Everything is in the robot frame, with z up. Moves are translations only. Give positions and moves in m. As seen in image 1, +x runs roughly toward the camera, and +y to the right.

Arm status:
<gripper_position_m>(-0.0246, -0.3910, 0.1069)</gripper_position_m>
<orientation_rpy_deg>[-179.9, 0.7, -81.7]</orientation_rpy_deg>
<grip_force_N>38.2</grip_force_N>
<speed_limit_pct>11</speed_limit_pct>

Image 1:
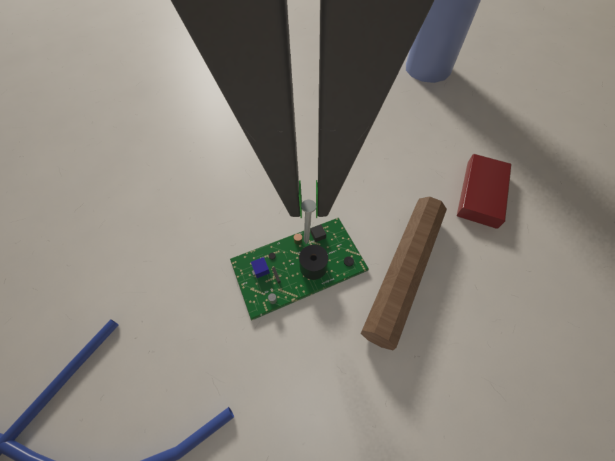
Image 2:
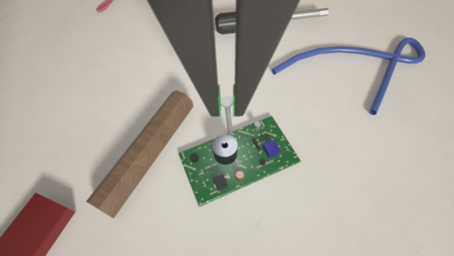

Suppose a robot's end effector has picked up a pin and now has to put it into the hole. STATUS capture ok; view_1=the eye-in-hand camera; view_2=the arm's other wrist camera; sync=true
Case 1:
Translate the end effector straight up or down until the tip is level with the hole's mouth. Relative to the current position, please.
(0.0000, 0.0000, -0.0163)

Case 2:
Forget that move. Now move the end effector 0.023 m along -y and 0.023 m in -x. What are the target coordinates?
(-0.0476, -0.4140, 0.1069)
